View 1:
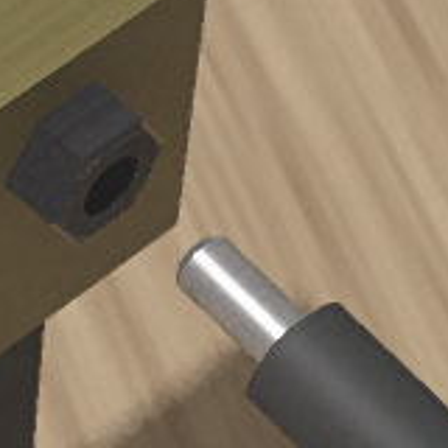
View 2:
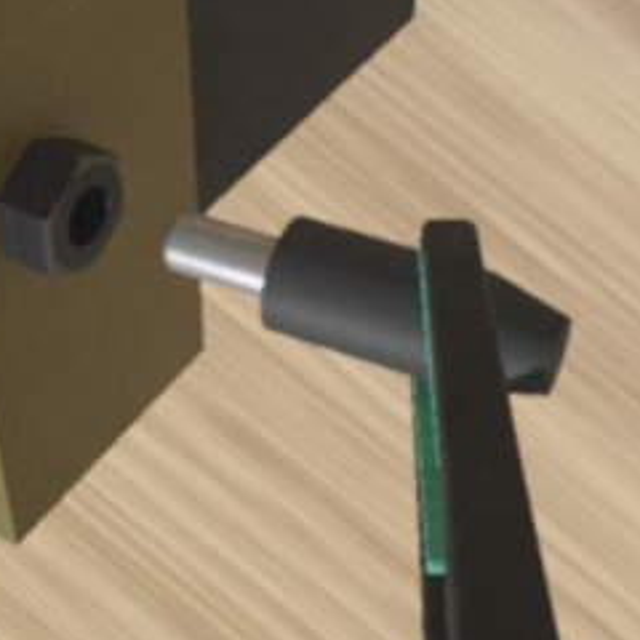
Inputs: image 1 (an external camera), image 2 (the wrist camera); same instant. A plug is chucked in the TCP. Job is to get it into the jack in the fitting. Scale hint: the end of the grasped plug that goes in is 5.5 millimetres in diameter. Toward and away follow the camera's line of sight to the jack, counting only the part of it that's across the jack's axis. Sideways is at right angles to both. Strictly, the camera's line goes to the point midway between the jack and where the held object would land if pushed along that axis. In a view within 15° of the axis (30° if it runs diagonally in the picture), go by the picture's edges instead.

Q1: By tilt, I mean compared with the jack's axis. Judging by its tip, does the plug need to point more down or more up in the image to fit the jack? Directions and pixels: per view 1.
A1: down
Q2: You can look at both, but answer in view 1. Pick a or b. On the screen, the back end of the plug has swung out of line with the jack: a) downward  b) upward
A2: a
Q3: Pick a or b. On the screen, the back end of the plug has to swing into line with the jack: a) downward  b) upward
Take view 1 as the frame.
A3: b
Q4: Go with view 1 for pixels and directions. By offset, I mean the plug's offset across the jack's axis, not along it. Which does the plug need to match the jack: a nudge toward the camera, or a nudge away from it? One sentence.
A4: It needs a nudge toward the camera.
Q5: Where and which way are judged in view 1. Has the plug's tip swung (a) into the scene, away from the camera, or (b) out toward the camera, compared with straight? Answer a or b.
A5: b
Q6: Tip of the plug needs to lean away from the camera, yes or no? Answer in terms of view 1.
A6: Yes
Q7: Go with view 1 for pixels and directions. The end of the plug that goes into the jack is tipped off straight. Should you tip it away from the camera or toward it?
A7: away
